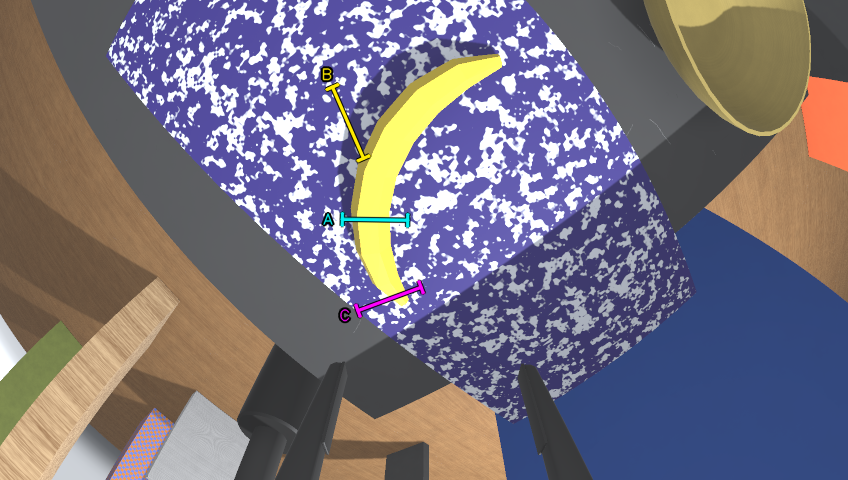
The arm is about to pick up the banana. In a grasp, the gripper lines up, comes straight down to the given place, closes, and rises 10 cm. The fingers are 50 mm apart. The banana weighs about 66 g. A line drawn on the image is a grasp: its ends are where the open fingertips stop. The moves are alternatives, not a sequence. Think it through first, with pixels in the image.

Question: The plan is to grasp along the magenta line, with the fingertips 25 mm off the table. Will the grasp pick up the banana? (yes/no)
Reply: Open fingertips: [357, 310] and [421, 287]
Way in: clear.
Between the pads: nothing. They close 9 mm short of it.
Answer: no

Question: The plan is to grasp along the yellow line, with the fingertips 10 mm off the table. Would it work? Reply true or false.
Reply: Open fingertips: [332, 87] and [363, 158]
Way in: a finger hits the banana at [366, 166].
Answer: false
